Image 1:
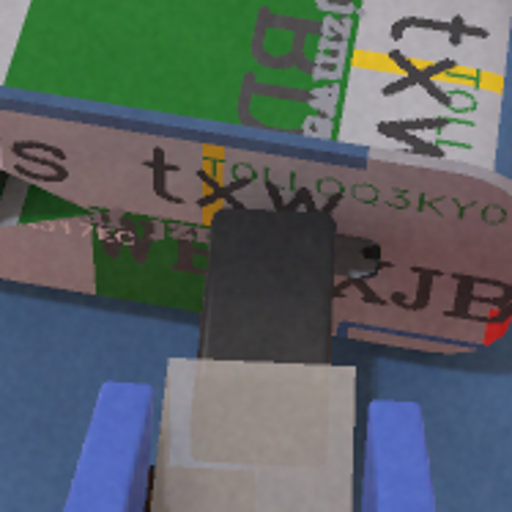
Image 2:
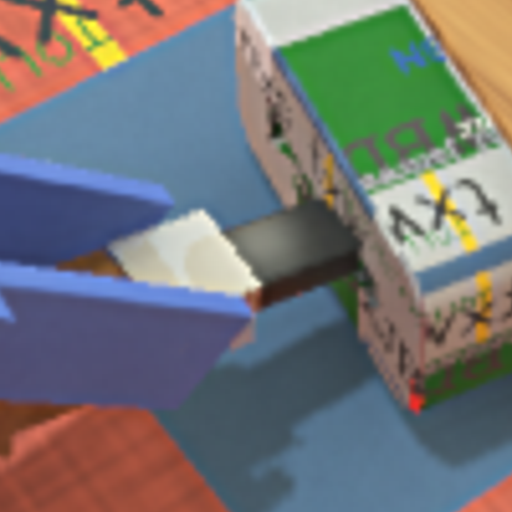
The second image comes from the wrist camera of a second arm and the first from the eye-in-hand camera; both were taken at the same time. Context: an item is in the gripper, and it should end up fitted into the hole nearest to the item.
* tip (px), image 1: (274, 232)
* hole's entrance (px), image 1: (313, 250)
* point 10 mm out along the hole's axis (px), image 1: (292, 364)
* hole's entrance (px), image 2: (357, 266)
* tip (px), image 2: (339, 234)
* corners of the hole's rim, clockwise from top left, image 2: (338, 219), (377, 284), (376, 314), (338, 250)
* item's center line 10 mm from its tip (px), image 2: (270, 259)
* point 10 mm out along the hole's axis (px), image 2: (284, 295)
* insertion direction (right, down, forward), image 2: [0.89, -0.32, 0.33]
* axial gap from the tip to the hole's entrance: 1.0 mm
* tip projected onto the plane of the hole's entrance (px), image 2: (347, 231)
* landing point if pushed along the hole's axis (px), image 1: (276, 220)
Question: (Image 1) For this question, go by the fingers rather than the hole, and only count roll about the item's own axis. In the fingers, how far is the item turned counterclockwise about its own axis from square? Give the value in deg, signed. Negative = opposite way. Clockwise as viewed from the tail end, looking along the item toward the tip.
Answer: +2
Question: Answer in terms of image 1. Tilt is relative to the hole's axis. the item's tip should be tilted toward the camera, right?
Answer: yes
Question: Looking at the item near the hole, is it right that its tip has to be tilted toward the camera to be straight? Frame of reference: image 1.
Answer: Yes
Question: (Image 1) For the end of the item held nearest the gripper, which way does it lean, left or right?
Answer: right
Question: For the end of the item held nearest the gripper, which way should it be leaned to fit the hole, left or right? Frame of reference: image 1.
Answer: left
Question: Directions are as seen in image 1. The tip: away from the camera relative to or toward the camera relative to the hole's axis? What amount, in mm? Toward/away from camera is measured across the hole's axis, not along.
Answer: 3.4 mm toward
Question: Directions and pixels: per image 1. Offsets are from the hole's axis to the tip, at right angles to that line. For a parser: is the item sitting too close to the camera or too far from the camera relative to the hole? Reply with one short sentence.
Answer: It is too close to the camera.
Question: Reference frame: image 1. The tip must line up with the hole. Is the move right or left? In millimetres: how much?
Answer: 3.4 mm right
